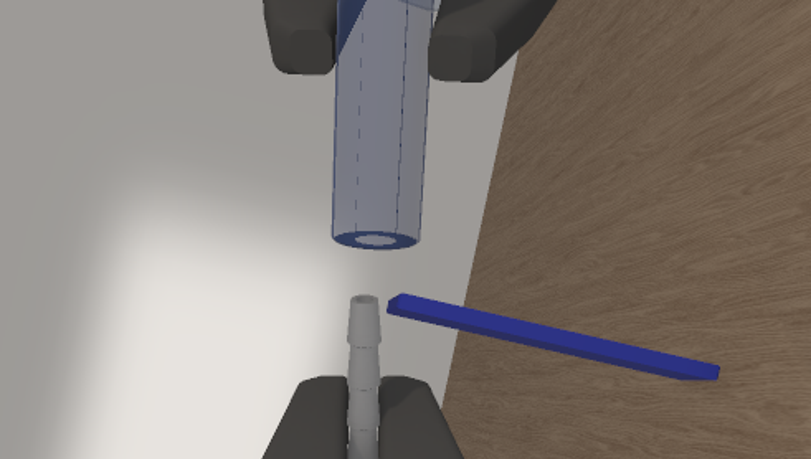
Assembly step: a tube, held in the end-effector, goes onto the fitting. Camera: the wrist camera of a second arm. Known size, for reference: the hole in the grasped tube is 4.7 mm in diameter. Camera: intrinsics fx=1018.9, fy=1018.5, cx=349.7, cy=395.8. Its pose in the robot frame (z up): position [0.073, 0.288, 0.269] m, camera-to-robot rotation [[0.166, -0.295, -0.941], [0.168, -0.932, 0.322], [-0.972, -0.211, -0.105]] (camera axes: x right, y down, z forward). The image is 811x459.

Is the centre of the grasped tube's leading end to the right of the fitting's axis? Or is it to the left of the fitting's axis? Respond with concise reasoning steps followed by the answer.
Leading end at (375, 240), fitting at (364, 299)
Gap along the axis ≈ 8.9 mm
Pushed straight on, it lands at (374, 312)
Its miss has a component of 10.4 px to the right
Scale that way ≈ 8.31 px/mm
Offset = 10.4 / 8.31 = 1.3 mm
=> Right
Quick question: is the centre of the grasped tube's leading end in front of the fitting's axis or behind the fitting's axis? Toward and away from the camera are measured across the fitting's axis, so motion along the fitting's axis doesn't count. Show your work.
Leading end at (375, 240), fitting at (364, 299)
Gap along the axis ≈ 8.9 mm
Pushed straight on, it lands at (374, 312)
Its miss has a component of 13.3 px toward the viewer
Scale that way ≈ 2.9 px/mm
Offset = 13.3 / 2.9 = 4.6 mm
=> In front
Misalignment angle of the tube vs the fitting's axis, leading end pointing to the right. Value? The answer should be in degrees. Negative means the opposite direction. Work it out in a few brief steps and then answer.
Leading end at (375, 240)
20 mm back along its center line: (383, 56)
If it were straight, that would be at (377, 57)
The difference has a component of 5.6 px to the right
At about 9.36 px/mm, that's 5.6 / 9.36 = 0.6 mm
Its tail end leans asin(0.6 / 20) = 2° that way, so its leading end points to the left
=> -2
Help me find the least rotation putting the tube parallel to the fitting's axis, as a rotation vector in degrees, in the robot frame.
[2, -1, -4]
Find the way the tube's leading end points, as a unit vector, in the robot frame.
[-0.63, -0.75, -0.20]
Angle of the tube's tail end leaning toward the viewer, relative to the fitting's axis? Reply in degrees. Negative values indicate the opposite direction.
-4
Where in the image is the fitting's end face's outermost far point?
(364, 294)
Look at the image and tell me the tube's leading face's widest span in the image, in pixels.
88
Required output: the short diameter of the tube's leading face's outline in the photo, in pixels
20
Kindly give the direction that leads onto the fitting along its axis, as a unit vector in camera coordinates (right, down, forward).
[0.00, 0.90, 0.43]
